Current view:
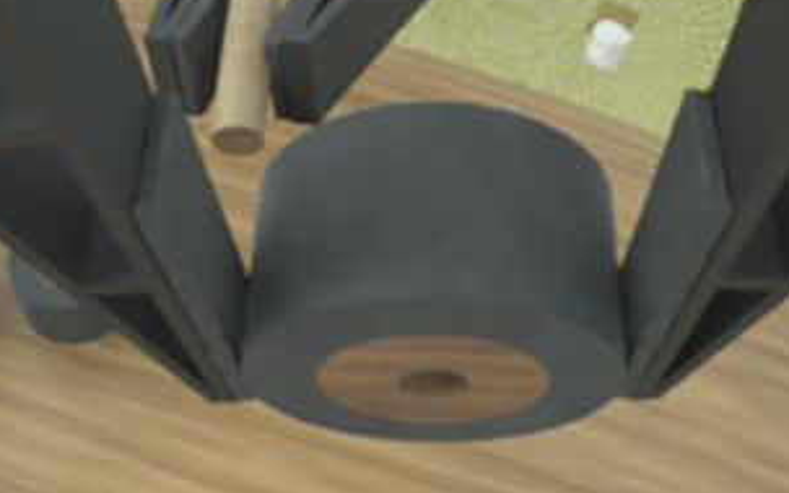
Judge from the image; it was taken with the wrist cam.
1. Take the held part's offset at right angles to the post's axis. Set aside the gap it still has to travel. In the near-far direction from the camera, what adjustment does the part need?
Move it nearer the camera.
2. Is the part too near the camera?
No
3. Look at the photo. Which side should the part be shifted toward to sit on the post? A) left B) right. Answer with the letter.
A
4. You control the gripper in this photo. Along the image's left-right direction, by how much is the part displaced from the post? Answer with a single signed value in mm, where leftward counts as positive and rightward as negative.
-19.2 mm
